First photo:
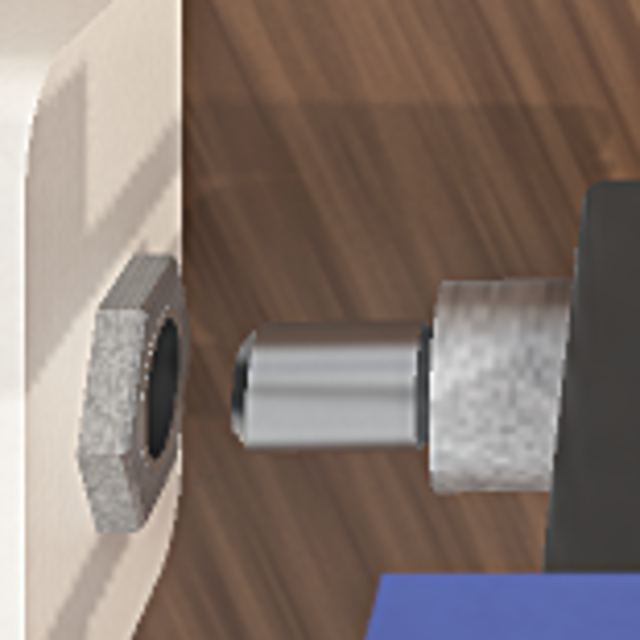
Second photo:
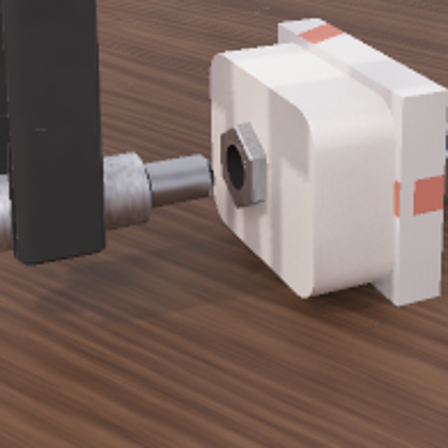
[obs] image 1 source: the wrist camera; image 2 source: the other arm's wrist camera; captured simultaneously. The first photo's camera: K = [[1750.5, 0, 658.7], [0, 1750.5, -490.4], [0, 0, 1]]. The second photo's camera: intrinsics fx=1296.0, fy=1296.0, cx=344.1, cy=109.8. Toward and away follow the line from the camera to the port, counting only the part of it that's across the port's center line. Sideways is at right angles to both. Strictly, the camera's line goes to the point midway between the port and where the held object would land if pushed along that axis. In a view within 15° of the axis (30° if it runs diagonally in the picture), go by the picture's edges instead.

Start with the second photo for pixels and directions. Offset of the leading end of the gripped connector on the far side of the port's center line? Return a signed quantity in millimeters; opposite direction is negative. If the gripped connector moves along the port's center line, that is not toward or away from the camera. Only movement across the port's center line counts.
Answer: 0.6
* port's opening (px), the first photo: [162, 387]
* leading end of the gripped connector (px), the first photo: [241, 387]
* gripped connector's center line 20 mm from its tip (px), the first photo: [525, 382]
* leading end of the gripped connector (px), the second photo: [208, 174]
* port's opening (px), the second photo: [235, 167]
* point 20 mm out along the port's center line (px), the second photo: [135, 185]
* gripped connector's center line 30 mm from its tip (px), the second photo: [53, 203]
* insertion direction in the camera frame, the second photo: [0.89, -0.15, 0.44]
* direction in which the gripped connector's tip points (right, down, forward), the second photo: [0.88, -0.15, 0.45]
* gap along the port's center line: 5.3 mm
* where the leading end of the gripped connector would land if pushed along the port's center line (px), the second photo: [234, 170]
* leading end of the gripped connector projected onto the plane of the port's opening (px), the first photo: [165, 387]
